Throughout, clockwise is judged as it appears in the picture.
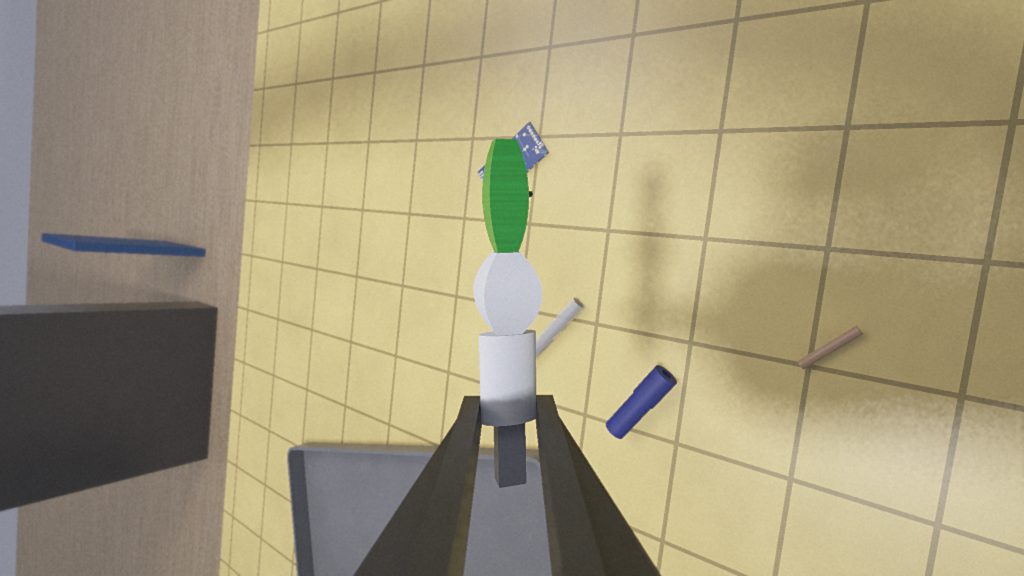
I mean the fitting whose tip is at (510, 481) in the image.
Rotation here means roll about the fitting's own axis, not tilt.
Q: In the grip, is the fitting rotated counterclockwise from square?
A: Yes
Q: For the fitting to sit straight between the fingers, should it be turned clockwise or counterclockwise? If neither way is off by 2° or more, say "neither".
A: Clockwise
